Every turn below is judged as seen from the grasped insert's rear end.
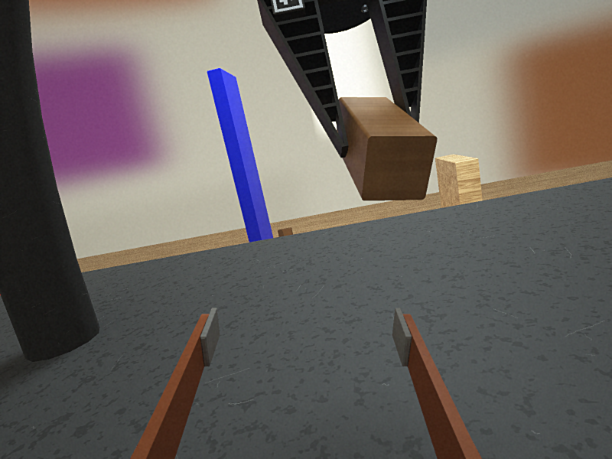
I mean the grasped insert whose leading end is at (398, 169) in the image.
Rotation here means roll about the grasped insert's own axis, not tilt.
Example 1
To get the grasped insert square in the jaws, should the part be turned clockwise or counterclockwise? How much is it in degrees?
10.8 deg clockwise
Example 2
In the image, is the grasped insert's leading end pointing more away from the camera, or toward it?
Toward
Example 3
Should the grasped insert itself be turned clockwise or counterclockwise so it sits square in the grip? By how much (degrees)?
10.8 deg clockwise
